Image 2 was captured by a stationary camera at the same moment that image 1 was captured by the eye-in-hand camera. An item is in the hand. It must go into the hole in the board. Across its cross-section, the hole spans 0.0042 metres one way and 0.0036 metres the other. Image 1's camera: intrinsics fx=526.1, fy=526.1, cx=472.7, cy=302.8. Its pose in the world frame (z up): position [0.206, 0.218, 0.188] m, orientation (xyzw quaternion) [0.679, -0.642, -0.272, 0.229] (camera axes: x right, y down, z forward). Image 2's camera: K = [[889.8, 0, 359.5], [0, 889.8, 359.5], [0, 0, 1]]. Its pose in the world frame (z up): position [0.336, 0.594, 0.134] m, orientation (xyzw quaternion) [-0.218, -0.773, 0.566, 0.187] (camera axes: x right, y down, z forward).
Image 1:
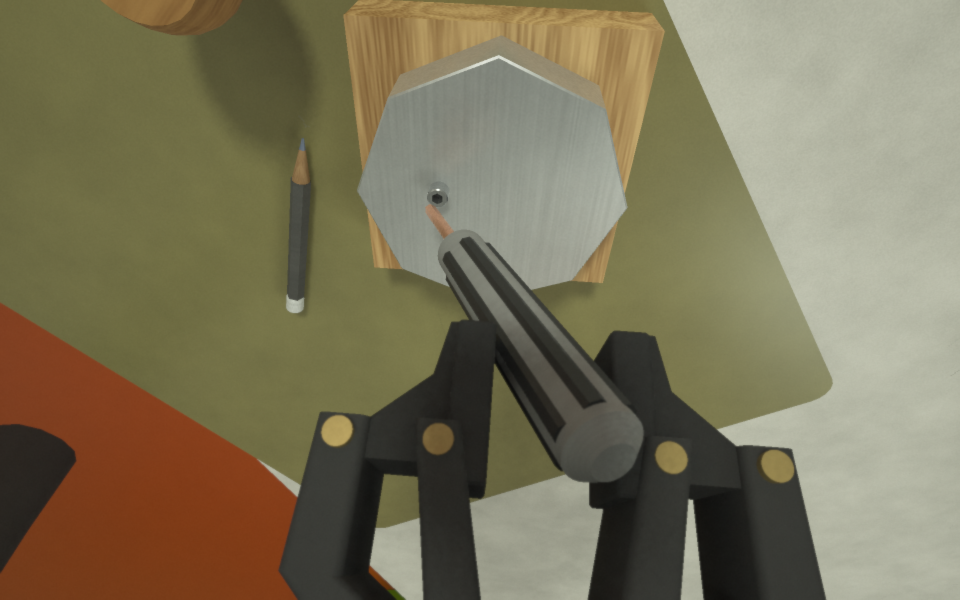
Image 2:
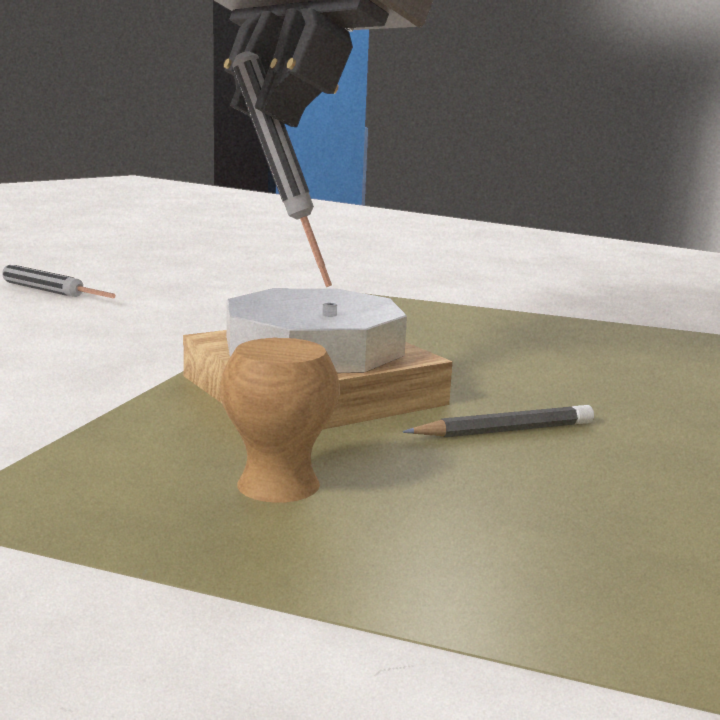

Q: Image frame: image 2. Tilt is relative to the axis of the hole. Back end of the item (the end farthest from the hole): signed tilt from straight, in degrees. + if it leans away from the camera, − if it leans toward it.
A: 11°
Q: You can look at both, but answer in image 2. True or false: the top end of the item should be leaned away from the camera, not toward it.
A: False
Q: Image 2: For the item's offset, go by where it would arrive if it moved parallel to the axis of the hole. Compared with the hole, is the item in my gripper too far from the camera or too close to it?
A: It's too close to the camera.
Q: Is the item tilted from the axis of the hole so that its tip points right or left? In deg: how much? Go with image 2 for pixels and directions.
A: right, 22°
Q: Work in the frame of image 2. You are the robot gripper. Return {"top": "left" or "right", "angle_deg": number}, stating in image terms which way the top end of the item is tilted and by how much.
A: {"top": "left", "angle_deg": 22}
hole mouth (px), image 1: (437, 198)
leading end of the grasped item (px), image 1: (430, 209)
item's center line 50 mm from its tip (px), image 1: (475, 272)
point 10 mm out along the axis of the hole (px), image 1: (433, 214)
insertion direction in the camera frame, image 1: [0.08, -0.66, 0.75]
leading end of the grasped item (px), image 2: (329, 286)
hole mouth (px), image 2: (330, 304)
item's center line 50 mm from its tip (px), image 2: (292, 186)
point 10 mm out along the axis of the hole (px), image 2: (330, 283)
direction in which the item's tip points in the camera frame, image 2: [0.35, 0.93, 0.11]
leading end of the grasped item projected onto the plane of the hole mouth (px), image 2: (328, 304)
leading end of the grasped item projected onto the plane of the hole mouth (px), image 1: (433, 194)
